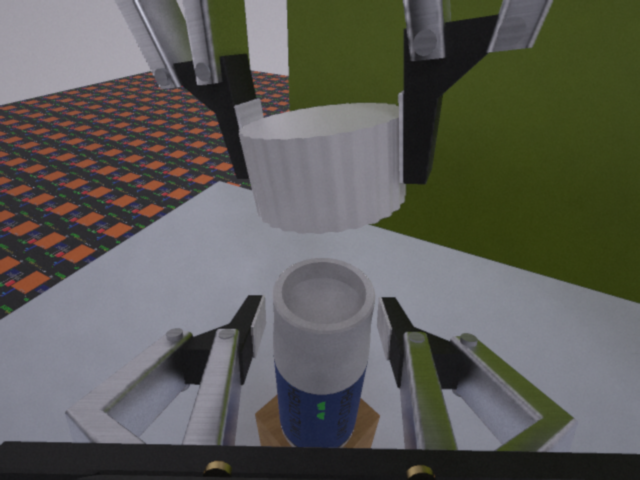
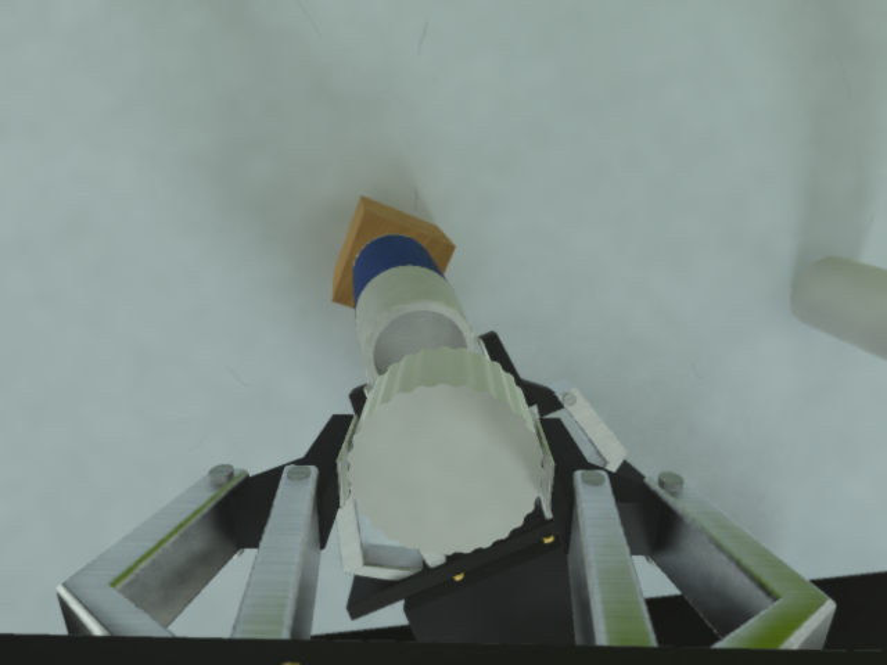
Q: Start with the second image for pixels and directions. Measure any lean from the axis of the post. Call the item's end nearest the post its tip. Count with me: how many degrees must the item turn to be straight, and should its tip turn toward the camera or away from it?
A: 8 degrees, toward the camera.
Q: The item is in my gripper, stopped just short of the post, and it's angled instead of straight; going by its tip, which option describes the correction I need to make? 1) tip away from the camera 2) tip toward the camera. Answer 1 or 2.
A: 2
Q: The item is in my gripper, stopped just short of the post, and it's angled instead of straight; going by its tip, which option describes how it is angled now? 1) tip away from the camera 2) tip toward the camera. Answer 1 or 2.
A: 1
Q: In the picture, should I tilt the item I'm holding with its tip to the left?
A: Yes
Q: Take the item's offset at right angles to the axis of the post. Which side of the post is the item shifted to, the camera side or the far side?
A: The far side, 1.6 mm.
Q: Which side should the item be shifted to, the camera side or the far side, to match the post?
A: The camera side, 1.6 mm.
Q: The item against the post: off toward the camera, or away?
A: away
